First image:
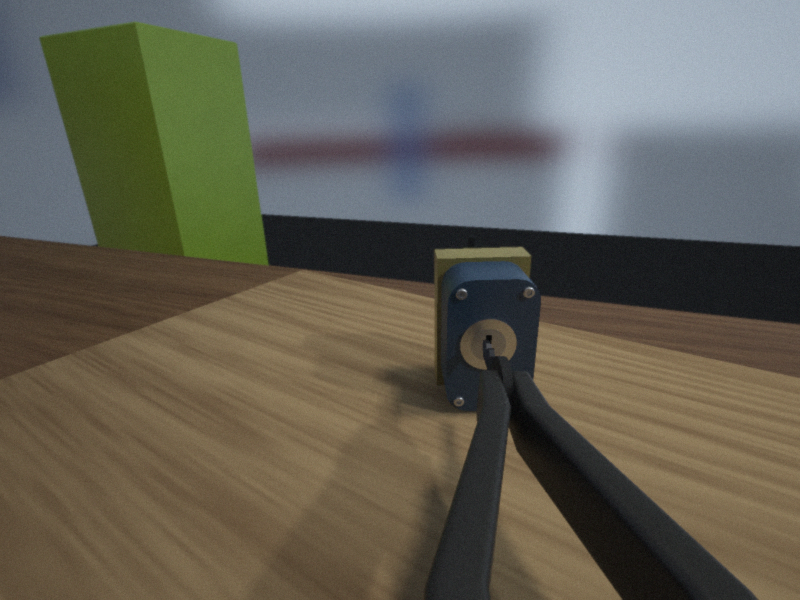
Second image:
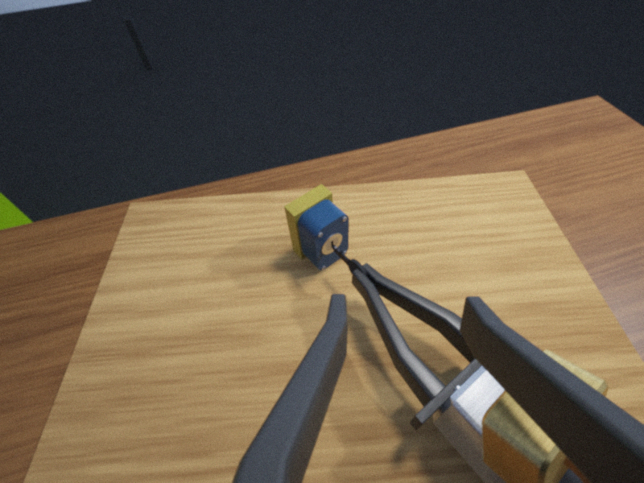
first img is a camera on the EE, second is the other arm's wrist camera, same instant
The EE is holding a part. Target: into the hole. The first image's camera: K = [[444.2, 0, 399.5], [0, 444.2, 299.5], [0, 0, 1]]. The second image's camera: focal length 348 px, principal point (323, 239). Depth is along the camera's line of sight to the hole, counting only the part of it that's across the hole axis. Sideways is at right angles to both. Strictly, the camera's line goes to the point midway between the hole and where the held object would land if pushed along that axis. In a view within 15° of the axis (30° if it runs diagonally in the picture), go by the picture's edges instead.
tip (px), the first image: (485, 343)
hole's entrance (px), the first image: (488, 345)
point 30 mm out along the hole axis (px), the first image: (505, 384)
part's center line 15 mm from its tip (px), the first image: (491, 361)
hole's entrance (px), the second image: (332, 244)
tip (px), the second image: (332, 246)
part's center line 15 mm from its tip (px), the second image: (343, 257)
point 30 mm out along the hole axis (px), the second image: (354, 265)
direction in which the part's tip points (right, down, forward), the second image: [-0.60, -0.61, 0.51]
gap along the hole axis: 3.6 mm
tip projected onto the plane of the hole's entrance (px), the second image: (330, 243)
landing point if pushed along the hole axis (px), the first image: (483, 339)
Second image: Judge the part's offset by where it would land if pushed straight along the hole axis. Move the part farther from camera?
Yes
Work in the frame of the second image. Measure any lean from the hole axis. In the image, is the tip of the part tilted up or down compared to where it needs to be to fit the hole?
up
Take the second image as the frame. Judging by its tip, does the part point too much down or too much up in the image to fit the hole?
up
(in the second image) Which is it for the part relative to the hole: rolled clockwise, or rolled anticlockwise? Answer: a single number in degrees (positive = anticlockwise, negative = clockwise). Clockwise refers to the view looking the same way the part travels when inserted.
-2.0
